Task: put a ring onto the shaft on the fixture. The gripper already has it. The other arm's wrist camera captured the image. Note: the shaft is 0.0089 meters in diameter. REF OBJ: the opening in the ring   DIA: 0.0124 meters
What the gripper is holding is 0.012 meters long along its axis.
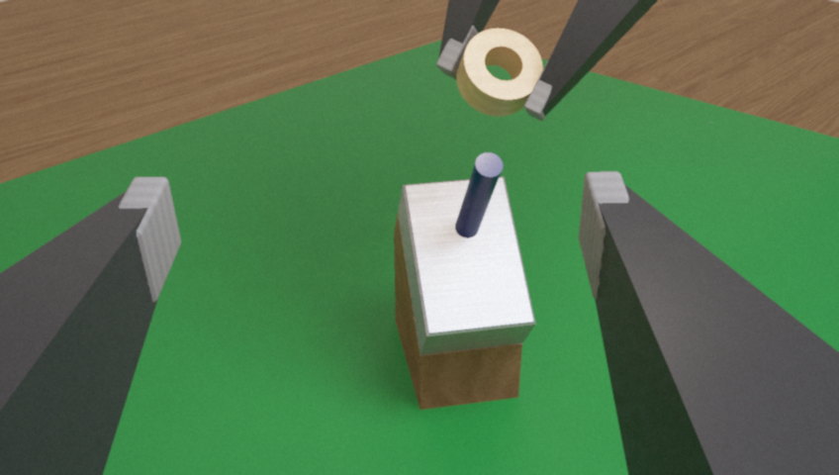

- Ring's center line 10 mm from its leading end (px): [502, 66]
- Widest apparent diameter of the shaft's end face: 28 px
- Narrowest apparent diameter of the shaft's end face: 24 px
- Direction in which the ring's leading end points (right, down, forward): [-0.17, 0.33, 0.93]
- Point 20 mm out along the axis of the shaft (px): [501, 131]
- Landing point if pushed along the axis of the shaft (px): [491, 92]
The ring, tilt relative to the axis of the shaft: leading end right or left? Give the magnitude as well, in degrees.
Left, 5 degrees
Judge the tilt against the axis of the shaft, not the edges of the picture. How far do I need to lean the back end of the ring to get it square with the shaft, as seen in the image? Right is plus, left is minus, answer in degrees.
-5°
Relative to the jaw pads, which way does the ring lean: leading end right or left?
Left
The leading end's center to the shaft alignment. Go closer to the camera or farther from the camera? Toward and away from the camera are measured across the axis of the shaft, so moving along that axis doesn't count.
Closer
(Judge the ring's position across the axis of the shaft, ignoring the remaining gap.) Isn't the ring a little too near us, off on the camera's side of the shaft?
No
